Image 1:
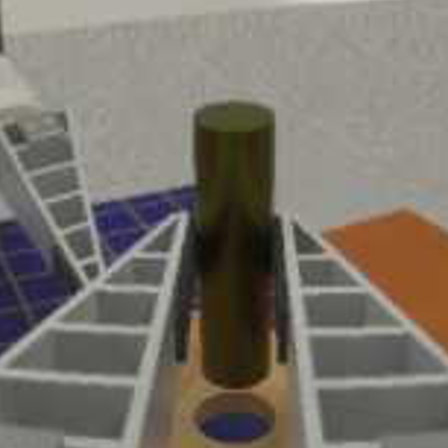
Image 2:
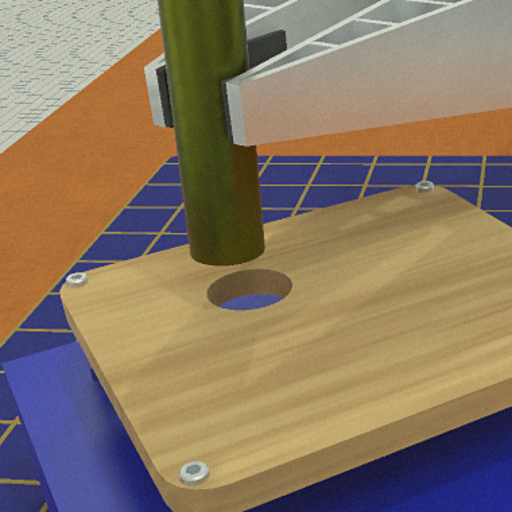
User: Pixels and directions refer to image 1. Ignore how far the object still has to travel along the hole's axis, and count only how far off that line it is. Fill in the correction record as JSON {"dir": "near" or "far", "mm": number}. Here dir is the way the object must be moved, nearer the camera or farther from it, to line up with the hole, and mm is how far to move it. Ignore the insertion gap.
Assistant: {"dir": "near", "mm": 5.1}

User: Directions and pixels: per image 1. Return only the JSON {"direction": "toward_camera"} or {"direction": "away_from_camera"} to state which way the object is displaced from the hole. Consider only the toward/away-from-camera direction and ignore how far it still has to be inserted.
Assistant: {"direction": "away_from_camera"}

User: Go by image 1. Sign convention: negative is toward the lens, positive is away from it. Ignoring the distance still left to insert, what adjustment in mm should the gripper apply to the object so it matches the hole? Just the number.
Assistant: -5.1

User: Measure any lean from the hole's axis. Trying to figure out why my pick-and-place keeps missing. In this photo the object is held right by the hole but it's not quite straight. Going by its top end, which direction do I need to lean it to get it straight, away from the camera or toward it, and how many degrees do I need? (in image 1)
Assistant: Away from the camera, 3°

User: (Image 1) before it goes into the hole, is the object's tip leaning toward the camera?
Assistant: no
